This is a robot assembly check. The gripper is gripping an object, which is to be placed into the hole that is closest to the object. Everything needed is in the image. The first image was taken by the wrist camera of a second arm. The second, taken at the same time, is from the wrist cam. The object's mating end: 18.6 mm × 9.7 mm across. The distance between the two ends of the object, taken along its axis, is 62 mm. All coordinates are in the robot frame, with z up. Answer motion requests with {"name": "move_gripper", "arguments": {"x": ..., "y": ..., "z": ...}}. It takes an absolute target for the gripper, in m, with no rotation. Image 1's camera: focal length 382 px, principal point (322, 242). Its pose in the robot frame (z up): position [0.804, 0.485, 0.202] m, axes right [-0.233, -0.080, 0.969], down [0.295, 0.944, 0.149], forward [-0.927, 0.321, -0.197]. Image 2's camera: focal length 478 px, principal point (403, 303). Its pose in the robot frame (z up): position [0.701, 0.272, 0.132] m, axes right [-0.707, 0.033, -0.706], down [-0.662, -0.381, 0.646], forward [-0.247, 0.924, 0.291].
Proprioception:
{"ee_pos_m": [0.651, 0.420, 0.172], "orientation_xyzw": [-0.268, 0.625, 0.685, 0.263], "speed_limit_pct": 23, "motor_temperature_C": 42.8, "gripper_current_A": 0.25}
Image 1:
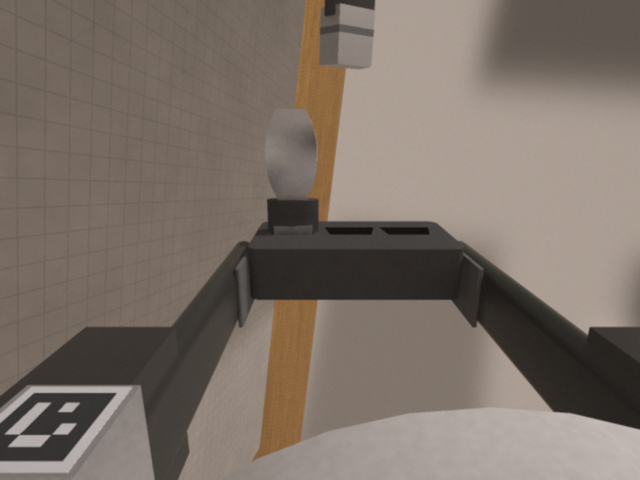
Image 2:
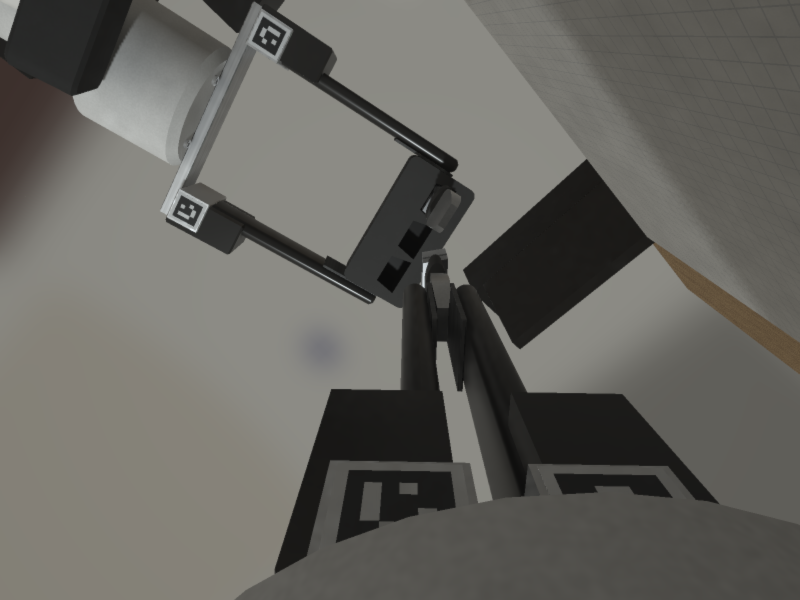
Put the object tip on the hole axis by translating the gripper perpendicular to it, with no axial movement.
{"name": "move_gripper", "arguments": {"x": 0.654, "y": 0.420, "z": 0.175}}
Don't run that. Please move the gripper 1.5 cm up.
{"name": "move_gripper", "arguments": {"x": 0.651, "y": 0.420, "z": 0.187}}
